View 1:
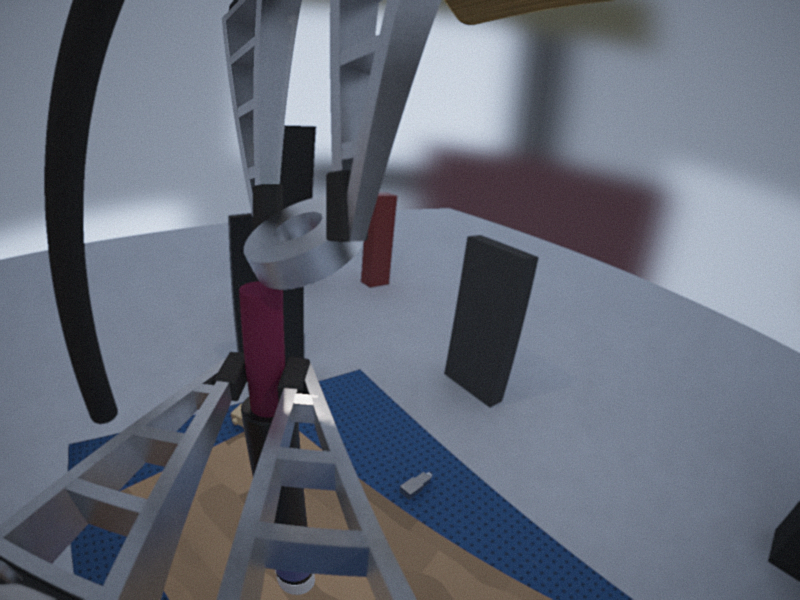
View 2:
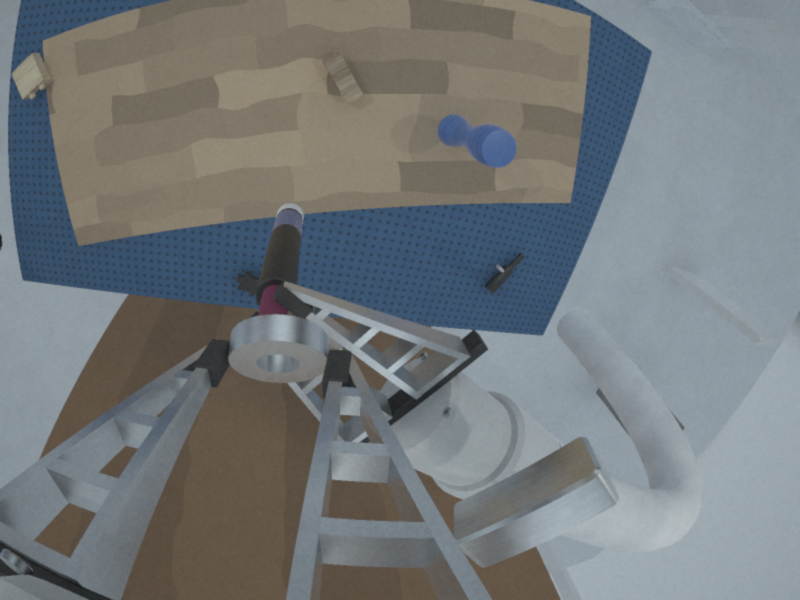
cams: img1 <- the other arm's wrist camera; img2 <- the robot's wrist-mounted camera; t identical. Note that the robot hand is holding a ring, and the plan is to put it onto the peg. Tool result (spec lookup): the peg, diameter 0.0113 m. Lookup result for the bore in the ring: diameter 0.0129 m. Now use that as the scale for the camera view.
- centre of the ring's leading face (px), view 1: [309, 252]
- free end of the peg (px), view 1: [261, 288]
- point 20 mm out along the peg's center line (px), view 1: [260, 211]
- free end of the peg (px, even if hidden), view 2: [267, 351]
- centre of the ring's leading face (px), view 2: [279, 339]
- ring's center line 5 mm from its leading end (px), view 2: [278, 354]
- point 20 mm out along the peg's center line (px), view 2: [263, 392]
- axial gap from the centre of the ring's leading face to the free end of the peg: 9 mm
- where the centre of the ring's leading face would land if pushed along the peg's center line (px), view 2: [281, 322]
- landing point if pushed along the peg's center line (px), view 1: [309, 286]

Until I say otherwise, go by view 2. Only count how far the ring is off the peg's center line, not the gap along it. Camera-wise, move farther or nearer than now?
Farther

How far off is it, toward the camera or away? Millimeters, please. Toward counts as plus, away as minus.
+12 mm

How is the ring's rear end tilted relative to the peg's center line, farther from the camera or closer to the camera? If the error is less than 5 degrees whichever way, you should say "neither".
farther

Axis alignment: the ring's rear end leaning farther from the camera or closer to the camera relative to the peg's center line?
farther

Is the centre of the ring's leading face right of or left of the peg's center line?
right

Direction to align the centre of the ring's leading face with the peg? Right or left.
left

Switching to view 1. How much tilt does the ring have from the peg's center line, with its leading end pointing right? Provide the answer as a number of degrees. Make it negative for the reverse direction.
24
